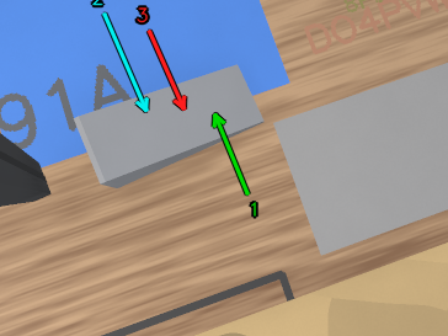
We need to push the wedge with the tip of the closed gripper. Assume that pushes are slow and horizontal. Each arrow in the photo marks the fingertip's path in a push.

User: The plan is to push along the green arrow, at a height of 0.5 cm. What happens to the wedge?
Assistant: It slides, and turns counterclockwise by about 25° (seen from above).
